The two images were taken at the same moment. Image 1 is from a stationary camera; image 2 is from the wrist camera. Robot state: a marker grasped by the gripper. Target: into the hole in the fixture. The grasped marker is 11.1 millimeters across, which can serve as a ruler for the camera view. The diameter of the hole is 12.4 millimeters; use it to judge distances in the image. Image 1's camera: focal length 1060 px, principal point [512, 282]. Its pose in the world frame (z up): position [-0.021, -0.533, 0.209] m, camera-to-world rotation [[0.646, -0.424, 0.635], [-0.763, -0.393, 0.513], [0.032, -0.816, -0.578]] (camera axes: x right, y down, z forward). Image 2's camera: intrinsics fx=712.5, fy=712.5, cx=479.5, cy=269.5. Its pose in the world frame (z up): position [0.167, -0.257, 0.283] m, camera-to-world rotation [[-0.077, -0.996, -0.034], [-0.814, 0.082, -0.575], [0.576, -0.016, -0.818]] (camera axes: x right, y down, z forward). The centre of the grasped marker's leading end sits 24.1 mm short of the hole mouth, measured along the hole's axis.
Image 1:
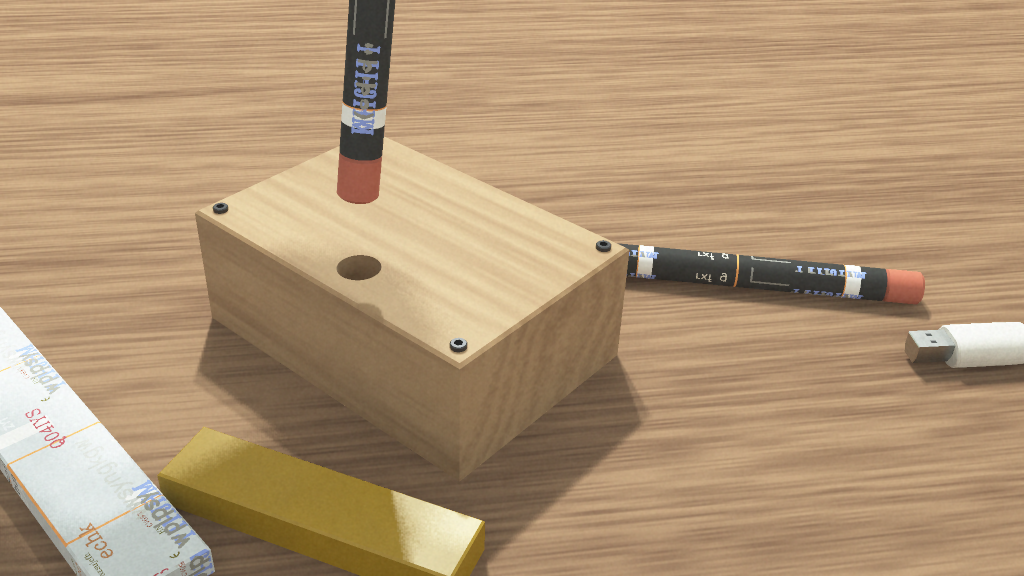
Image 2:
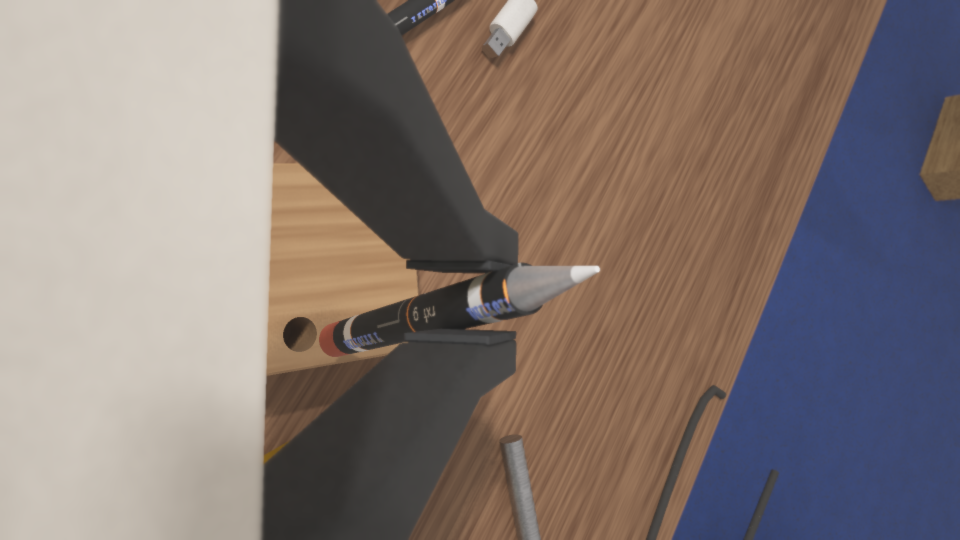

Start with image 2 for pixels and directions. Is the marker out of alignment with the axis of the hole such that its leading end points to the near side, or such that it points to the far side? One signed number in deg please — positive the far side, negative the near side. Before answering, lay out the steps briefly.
Leading end at [334, 340]
50 mm back along its center line: [405, 321]
If it were straight, that would be at [409, 352]
The difference has a component of 8.5 px to the near side
At about 3.24 px/mm, that's 8.5 / 3.24 = 2.6 mm
Its back end leans asin(2.6 / 50) = 3° that way, so its leading end points to the far side
So: 3
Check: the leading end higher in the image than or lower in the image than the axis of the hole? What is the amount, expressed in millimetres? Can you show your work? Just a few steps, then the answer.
Leading end at [334, 340], hole at [300, 334]
Gap along the axis ≈ 24.1 mm
Pushed straight in, it lands at [306, 336]
Its miss has a component of 0.7 px toward the bottom of the picture
Scale that way ≈ 2.85 px/mm
Offset = 0.7 / 2.85 = 0.2 mm
So: lower, 0.2 mm
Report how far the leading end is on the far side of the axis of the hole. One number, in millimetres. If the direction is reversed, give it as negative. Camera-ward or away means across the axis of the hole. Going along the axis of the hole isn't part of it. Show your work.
Image 2: leading end at [334, 340], hole at [300, 334]
Image 1: leading end at [357, 197], hole at [359, 267]
Let g be the gap along the axis, d the offset away from image 2's camera, and s the offset downward in image 2
s ≈ 0.2 mm
In image 2 it looks 11.0 mm out along the axis: 0.36 g + 0.93 d = 11.0
In image 1 it looks 18.6 mm out along the axis: 0.83 g - 0.51 d - 0.24 s = 18.6
Solving: g = 24.0 mm, d = 2.5 mm
So: 2.5
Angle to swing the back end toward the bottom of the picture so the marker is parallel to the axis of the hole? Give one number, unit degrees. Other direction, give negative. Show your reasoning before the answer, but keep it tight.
Leading end at [334, 340]
50 mm back along its center line: [405, 321]
If it were straight, that would be at [409, 352]
The difference has a component of 30.0 px toward the top of the picture
At about 3.73 px/mm, that's 30.0 / 3.73 = 8.0 mm
Its back end leans asin(8.0 / 50) = 9° that way, so its leading end points toward the bottom of the picture
So: 9
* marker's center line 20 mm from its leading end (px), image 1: [362, 125]
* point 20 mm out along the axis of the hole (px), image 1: [355, 206]
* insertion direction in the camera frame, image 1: [-0.03, 0.82, 0.58]
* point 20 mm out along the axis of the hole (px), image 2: [322, 337]
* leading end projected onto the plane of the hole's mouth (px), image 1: [362, 271]
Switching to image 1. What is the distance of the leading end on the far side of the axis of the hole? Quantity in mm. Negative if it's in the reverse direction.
-2.2
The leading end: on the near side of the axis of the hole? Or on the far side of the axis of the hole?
near side
